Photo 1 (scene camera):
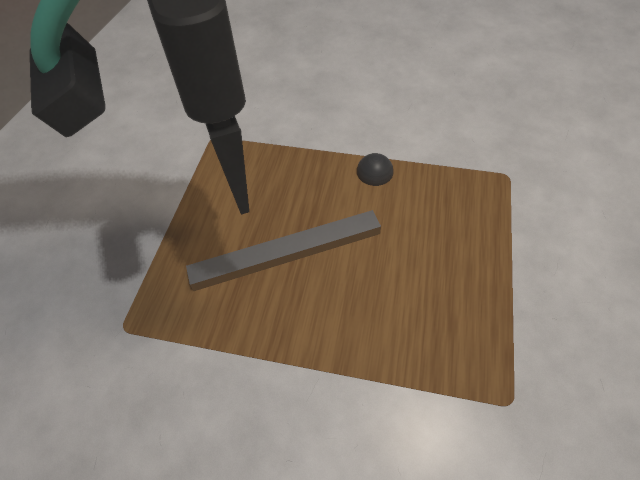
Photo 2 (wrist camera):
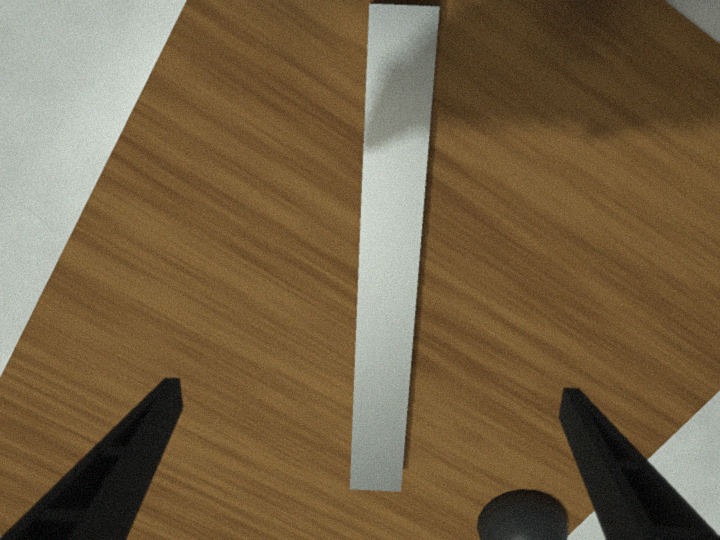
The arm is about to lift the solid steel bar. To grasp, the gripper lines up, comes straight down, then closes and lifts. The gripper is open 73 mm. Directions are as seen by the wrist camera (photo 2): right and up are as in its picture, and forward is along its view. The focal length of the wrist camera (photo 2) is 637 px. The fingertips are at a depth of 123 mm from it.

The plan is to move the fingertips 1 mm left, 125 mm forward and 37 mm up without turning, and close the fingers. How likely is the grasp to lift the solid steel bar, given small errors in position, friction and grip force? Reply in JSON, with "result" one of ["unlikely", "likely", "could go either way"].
{"result": "could go either way"}
